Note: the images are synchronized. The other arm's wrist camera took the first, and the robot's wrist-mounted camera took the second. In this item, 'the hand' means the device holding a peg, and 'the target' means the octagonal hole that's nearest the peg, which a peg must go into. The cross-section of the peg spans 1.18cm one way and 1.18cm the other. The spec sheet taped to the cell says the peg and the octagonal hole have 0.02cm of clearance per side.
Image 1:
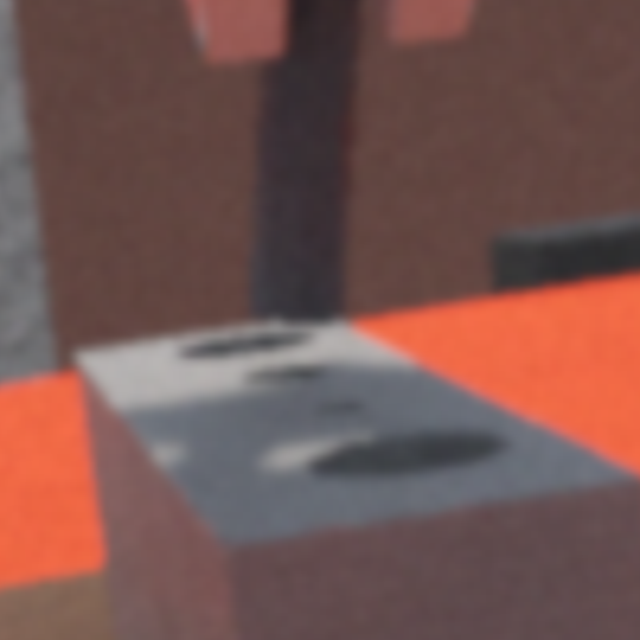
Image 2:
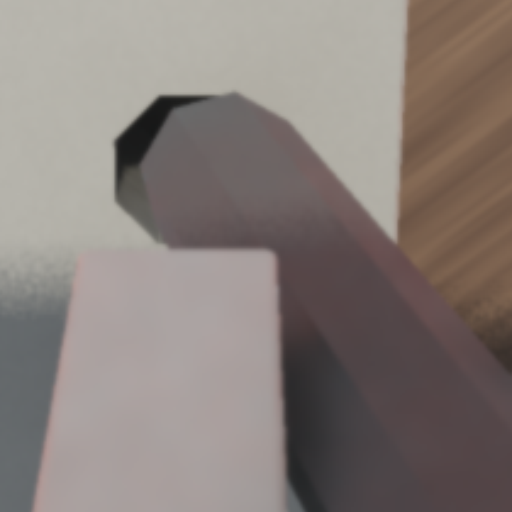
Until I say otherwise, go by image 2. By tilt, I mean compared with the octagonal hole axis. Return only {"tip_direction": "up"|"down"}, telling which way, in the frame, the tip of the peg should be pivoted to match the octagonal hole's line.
{"tip_direction": "down"}
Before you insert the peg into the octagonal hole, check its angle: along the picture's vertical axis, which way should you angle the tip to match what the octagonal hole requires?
Down
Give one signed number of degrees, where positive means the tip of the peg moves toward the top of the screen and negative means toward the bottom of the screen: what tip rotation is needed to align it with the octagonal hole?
-3
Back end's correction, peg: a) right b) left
b
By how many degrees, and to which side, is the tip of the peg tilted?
9° to the left
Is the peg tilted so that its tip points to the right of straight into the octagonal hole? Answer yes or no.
no
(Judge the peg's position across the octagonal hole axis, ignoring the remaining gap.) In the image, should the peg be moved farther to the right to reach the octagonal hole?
No
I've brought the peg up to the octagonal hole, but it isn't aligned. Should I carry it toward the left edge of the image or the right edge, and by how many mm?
The left edge, 2.2 mm
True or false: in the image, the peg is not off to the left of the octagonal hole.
True
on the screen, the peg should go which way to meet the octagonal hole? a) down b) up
a
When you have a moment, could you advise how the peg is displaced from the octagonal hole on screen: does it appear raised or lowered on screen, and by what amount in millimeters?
Raised, 1.5 mm
